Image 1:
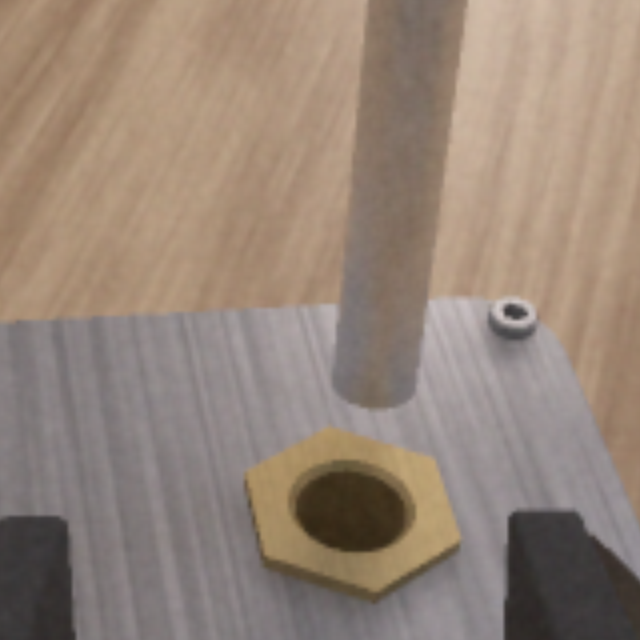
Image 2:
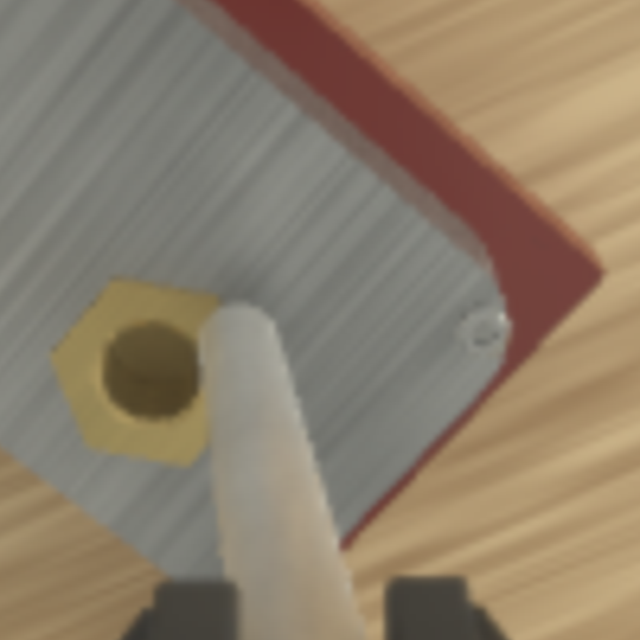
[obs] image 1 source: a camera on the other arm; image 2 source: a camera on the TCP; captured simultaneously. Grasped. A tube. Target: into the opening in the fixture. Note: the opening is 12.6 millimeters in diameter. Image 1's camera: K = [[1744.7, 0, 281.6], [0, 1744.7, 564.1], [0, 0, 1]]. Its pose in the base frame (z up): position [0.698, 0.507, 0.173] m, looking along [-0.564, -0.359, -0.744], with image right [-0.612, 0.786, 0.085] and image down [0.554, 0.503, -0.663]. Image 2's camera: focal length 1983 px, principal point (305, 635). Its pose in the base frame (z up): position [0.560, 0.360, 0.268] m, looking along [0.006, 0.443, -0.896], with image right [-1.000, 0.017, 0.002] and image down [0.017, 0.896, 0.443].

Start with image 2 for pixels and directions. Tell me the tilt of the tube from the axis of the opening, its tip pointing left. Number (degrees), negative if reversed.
3
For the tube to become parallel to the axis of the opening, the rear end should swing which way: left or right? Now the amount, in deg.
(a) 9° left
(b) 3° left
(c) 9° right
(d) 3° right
b
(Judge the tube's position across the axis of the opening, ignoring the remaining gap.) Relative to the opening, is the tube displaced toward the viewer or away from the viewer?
Toward the viewer
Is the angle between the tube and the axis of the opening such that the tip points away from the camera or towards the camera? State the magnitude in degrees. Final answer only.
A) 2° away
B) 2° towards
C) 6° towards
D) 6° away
D
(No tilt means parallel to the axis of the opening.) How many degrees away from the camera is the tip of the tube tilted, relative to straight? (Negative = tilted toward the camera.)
6°
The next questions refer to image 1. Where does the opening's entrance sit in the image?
(352, 505)
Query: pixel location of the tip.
(373, 384)
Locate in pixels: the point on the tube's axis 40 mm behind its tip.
(411, 51)
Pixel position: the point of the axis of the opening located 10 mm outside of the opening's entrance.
(362, 441)
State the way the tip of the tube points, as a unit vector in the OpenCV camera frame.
[-0.06, 0.75, 0.66]
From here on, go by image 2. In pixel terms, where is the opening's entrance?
(151, 375)
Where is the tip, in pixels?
(238, 343)
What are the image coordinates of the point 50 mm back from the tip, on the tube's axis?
(261, 458)
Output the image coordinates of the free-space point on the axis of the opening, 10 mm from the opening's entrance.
(145, 402)
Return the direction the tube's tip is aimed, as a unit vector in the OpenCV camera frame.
[-0.08, -0.36, 0.93]
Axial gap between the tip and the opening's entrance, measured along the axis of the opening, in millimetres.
6.9 mm
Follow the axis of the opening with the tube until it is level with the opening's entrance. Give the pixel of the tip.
(239, 326)
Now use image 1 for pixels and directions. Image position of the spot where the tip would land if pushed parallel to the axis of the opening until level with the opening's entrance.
(366, 428)
